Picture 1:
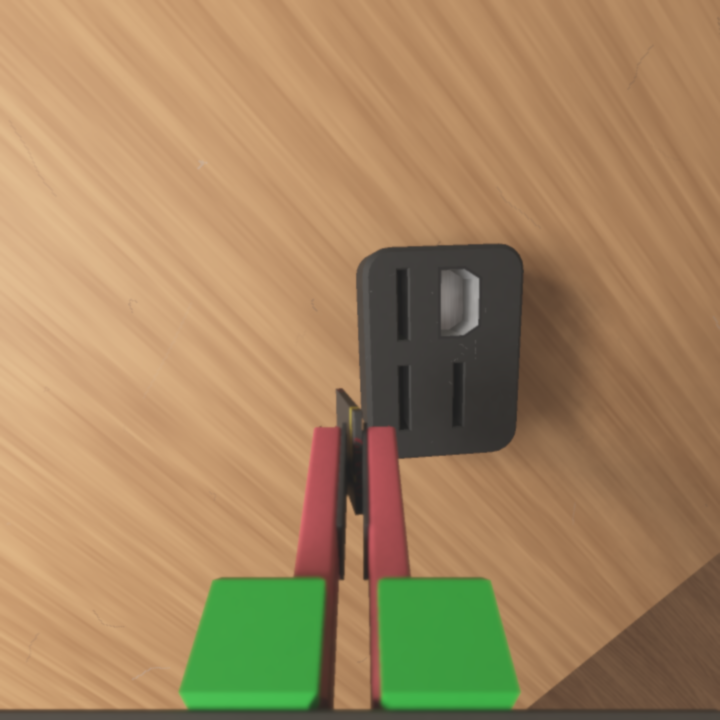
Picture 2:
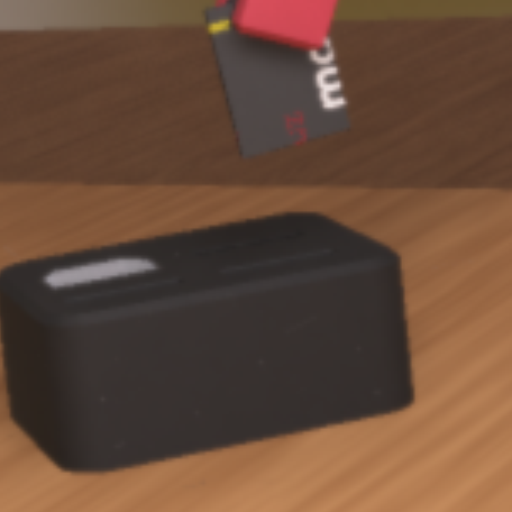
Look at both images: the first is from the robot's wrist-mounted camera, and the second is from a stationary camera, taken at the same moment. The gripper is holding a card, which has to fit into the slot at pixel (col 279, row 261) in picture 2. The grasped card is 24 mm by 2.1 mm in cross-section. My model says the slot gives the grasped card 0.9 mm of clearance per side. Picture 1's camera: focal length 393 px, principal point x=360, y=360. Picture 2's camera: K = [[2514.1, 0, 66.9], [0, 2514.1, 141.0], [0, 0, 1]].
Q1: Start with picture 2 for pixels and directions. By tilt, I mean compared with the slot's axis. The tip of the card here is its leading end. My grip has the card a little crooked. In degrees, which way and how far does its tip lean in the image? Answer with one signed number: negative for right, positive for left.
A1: -8°
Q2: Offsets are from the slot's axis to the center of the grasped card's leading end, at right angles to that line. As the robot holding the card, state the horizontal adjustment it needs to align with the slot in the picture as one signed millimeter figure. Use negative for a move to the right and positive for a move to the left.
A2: +6.3 mm
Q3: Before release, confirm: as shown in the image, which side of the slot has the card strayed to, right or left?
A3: Right
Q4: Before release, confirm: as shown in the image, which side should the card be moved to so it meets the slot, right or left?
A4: Left
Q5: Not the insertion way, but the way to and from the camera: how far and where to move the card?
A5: 25.2 mm farther from the camera
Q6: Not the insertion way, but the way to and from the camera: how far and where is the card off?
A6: 25.2 mm too close to the camera
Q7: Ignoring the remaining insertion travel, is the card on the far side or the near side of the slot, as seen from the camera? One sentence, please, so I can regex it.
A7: It is on the near side.
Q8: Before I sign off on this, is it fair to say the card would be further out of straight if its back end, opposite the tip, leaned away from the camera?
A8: Yes
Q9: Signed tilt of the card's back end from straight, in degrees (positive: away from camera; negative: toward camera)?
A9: +4°
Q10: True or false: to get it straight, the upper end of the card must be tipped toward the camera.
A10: True
